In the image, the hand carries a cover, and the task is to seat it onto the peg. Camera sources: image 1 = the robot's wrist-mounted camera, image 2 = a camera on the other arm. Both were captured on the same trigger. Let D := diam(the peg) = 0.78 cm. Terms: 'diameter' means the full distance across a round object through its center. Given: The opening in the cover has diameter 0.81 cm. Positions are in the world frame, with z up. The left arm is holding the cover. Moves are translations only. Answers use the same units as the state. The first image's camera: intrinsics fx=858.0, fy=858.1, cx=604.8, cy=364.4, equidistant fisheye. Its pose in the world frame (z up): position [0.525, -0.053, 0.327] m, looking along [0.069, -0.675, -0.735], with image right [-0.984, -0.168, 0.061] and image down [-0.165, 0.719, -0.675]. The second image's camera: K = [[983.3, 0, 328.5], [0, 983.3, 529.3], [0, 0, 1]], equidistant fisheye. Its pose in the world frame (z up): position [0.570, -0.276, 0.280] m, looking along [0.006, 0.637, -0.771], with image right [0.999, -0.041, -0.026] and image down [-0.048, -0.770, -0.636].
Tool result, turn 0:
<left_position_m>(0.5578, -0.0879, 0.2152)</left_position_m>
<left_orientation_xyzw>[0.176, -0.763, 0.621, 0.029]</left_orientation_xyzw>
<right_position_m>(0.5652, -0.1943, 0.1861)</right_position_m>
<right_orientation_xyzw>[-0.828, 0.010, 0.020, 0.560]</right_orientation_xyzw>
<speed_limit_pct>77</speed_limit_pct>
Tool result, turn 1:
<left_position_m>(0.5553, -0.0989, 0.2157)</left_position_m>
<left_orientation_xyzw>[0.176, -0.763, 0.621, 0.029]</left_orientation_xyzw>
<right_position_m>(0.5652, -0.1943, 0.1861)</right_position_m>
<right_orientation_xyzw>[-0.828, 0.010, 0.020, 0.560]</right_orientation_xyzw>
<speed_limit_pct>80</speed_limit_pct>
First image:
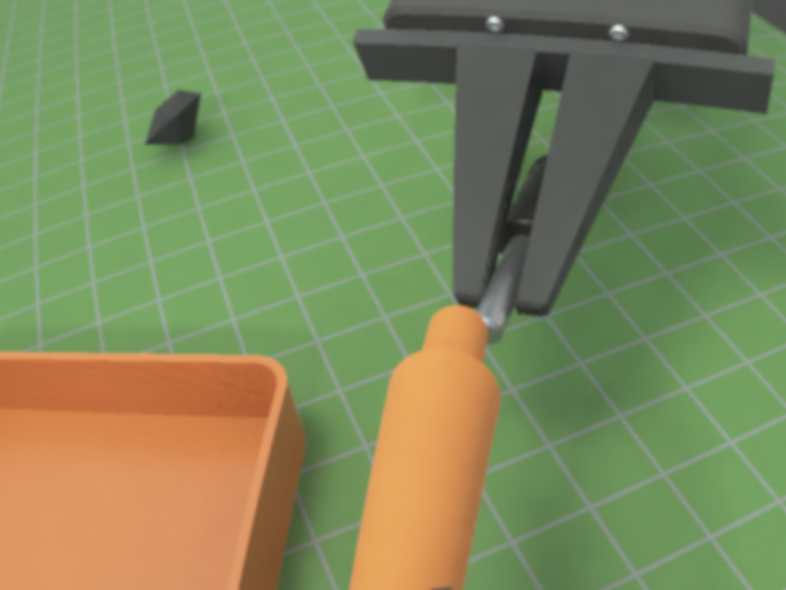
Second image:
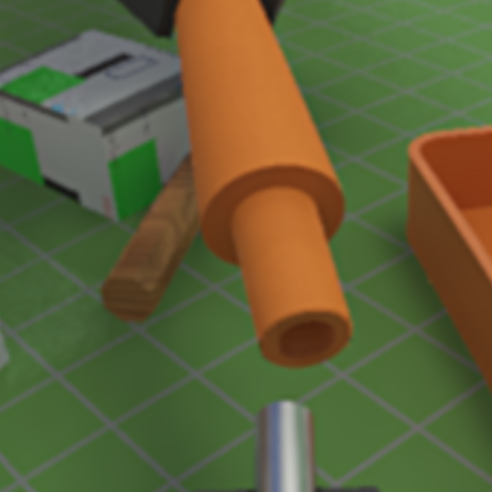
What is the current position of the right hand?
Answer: (0.5652, -0.1943, 0.1861)
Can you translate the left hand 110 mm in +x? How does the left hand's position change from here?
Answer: (0.1100, 0.0000, 0.0000)
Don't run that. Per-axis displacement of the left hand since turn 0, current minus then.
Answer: (-0.0025, -0.0110, 0.0005)
